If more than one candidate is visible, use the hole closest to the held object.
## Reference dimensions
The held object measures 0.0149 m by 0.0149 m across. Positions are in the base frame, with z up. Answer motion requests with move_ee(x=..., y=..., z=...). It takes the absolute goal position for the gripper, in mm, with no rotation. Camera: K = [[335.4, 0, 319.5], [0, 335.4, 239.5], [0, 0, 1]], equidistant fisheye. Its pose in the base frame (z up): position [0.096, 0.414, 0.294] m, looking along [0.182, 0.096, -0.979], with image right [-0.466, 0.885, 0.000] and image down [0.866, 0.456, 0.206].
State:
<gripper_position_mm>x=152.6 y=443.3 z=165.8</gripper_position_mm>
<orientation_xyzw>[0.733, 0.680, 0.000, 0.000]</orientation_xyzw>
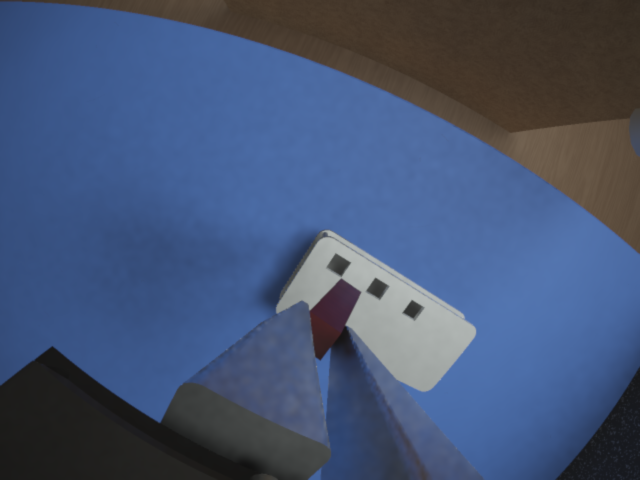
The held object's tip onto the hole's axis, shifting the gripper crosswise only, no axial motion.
move_ee(x=154.6, y=444.5, z=165.8)

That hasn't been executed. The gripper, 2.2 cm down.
move_ee(x=152.6, y=443.3, z=143.8)
